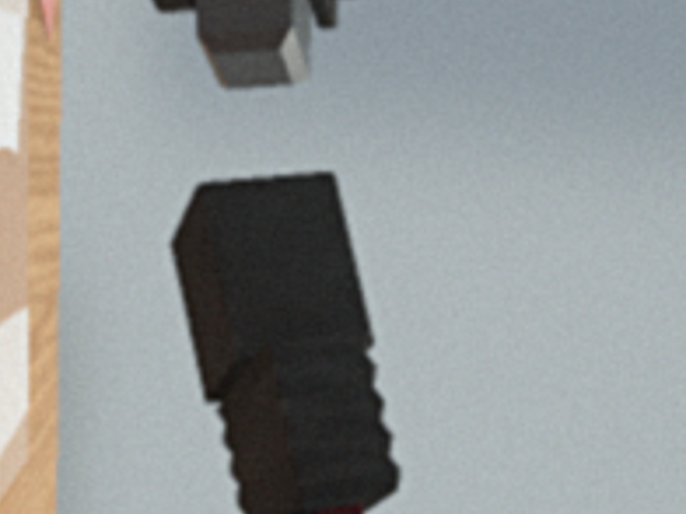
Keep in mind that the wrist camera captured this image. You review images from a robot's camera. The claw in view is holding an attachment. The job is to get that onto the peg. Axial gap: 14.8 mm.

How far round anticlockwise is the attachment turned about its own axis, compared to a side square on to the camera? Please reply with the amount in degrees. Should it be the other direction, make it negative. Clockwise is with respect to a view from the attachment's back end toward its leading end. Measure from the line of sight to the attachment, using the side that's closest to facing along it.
-20

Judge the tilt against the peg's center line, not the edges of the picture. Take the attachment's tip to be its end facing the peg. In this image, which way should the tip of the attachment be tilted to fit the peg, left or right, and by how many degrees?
Right, 14 degrees

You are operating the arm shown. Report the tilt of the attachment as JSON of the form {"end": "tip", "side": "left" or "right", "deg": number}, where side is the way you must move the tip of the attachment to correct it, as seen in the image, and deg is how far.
{"end": "tip", "side": "right", "deg": 14}

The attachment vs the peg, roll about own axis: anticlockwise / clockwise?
clockwise

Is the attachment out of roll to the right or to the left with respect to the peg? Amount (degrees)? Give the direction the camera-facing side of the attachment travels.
27 degrees right

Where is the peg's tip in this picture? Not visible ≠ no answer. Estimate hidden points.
(254, 70)

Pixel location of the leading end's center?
(249, 207)

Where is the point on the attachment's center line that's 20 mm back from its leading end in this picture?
(293, 397)

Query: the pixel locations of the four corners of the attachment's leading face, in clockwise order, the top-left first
(195, 180), (338, 168), (297, 231), (167, 244)

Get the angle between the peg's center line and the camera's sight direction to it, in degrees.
61

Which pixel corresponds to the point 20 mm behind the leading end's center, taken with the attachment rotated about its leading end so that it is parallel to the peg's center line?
(245, 400)

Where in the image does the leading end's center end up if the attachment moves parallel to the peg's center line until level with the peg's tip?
(253, 69)
